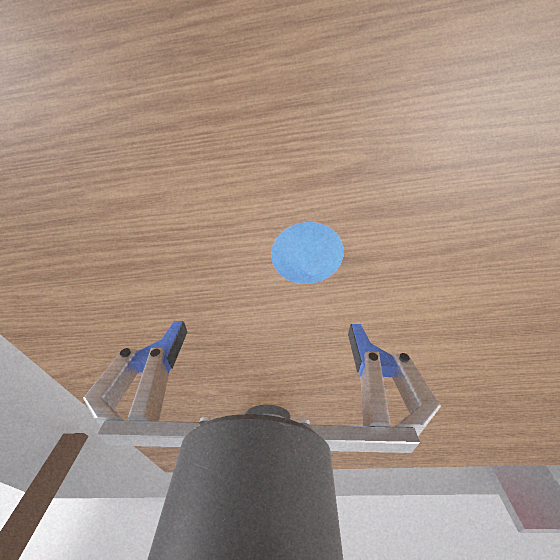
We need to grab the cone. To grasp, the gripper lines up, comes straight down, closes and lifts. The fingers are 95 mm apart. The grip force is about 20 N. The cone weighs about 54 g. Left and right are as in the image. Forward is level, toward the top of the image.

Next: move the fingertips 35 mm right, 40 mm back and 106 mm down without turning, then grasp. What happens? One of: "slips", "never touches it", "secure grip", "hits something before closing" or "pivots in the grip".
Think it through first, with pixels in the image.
Open fingertips: [263, 276] and [357, 277]
Their height above the table: 37 mm
Way in: clear.
Between the pads: nothing. They close 3 mm short of it.
Answer: never touches it

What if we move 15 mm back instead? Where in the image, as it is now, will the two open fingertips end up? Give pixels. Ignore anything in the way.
[191, 343] and [345, 346]

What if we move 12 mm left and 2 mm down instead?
[166, 323] and [327, 326]

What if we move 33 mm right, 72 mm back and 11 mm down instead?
[251, 378] and [373, 381]

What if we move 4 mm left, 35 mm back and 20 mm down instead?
[199, 338] and [329, 340]

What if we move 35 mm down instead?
[201, 288] and [339, 290]

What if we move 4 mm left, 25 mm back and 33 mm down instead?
[202, 316] and [329, 318]

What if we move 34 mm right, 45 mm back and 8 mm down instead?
[250, 362] and [384, 365]

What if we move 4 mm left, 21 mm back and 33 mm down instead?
[201, 312] and [329, 314]
